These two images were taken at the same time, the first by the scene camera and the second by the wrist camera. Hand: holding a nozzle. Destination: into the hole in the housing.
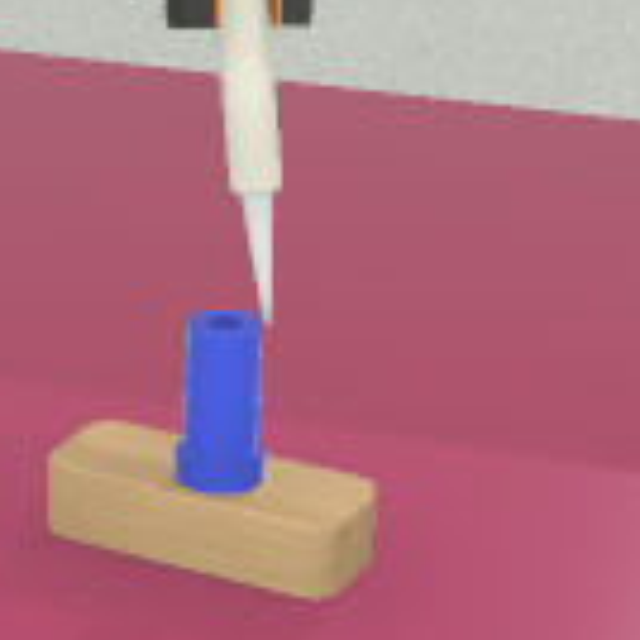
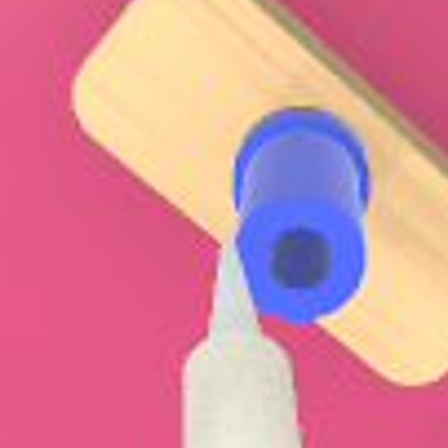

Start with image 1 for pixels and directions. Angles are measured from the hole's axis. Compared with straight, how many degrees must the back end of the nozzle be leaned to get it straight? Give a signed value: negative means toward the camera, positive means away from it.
-7°
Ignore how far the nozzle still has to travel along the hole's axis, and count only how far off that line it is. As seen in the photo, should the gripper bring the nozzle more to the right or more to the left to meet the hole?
It should bring it more to the left.
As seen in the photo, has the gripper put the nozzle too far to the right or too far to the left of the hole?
It has put it too far to the right.
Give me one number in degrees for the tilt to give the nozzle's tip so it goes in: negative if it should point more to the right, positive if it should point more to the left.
+7°
